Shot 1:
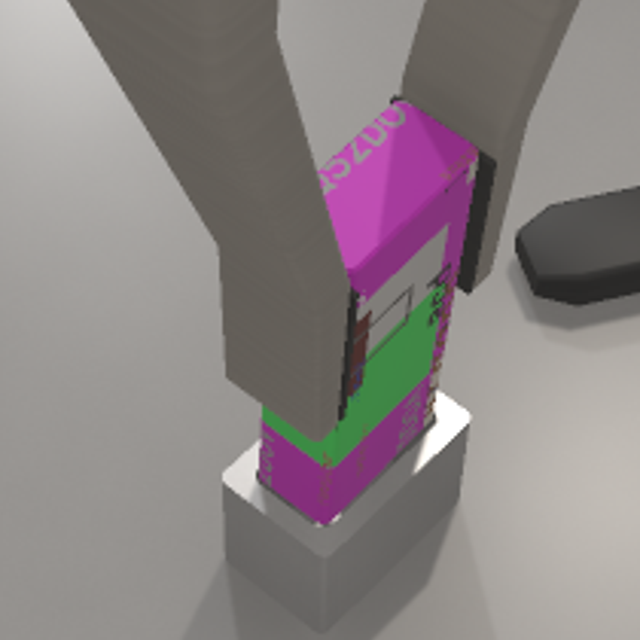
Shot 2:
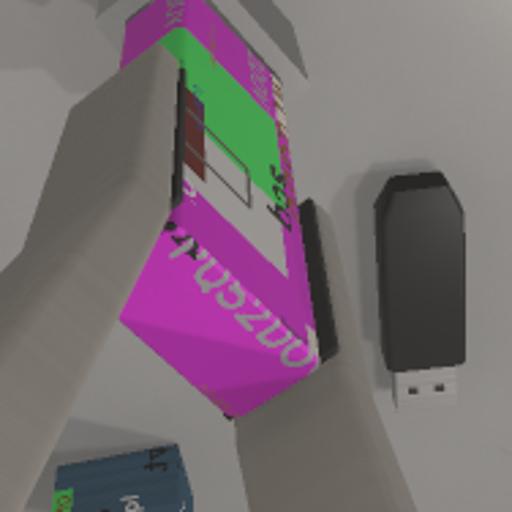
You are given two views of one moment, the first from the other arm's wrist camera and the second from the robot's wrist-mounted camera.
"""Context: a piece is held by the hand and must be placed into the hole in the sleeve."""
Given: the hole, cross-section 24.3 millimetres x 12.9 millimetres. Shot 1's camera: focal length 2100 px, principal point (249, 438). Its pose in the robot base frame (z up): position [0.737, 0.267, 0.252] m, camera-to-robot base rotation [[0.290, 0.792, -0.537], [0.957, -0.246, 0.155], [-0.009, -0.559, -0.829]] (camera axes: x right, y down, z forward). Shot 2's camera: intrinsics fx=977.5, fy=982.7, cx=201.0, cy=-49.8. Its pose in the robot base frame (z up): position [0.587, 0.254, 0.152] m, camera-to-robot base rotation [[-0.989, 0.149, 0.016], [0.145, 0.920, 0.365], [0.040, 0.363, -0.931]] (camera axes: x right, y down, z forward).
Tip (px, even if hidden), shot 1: (346, 445)
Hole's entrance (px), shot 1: (347, 446)
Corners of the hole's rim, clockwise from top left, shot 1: (249, 476), (370, 365), (443, 417), (323, 532)
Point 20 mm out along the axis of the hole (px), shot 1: (351, 357)
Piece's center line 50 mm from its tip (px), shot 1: (373, 211)
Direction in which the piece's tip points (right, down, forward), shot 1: [-0.02, 0.53, 0.85]
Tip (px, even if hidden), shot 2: (203, 55)
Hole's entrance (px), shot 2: (204, 55)
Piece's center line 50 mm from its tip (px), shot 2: (204, 291)
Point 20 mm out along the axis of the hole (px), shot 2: (210, 125)
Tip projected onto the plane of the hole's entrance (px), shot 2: (203, 54)
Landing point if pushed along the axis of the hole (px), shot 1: (346, 447)
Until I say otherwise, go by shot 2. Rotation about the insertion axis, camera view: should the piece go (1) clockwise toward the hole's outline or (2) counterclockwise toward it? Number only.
1
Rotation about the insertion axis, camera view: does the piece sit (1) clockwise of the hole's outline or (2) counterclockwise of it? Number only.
2
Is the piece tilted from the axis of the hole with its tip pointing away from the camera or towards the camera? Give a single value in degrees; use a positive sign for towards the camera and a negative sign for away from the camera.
+1
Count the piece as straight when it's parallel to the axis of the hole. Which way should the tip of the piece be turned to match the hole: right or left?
Left
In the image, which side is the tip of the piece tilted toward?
Right
